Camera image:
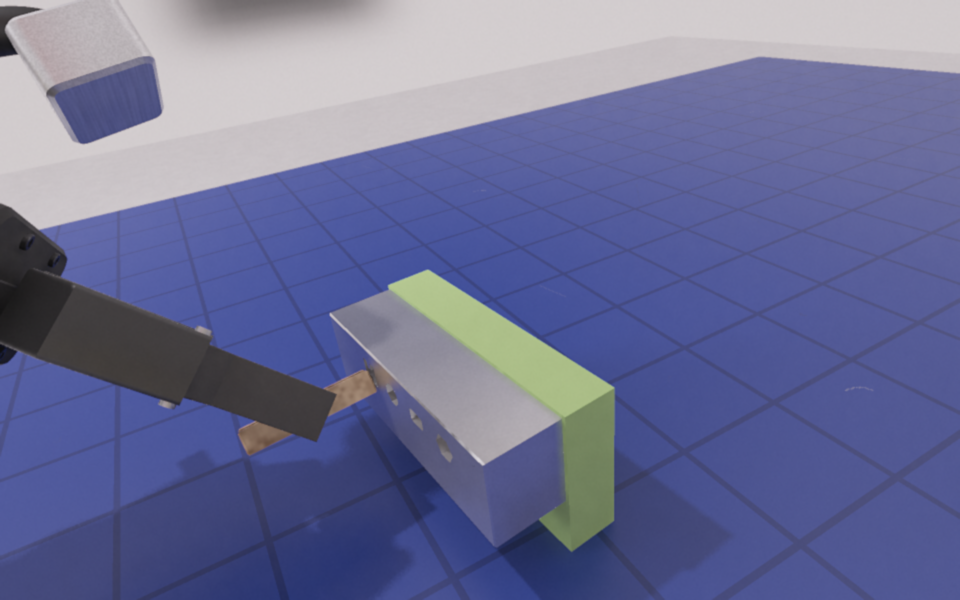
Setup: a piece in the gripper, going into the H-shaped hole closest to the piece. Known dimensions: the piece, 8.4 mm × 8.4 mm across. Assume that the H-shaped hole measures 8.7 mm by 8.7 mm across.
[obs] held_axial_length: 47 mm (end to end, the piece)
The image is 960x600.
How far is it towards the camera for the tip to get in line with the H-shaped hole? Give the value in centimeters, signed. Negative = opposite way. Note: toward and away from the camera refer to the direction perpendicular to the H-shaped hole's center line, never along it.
+0.20
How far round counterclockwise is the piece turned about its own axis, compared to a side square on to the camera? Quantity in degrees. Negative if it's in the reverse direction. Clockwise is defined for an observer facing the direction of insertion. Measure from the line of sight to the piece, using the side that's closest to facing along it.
-8
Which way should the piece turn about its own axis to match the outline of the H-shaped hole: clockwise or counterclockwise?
clockwise
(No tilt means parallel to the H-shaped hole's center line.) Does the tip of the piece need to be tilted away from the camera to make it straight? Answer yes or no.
yes
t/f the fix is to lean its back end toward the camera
true
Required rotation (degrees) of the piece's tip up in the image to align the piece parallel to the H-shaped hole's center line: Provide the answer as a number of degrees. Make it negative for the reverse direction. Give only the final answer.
-1
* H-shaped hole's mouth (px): (370, 372)
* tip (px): (370, 380)
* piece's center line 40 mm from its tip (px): (263, 432)
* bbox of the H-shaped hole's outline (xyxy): [363, 358, 377, 386]
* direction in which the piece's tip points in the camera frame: [0.85, -0.40, 0.35]
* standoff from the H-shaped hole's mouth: 0.06 cm
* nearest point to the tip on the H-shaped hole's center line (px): (368, 372)
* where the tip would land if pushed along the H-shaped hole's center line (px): (372, 379)
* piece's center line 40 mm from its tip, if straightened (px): (262, 430)
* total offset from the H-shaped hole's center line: 0.33 cm
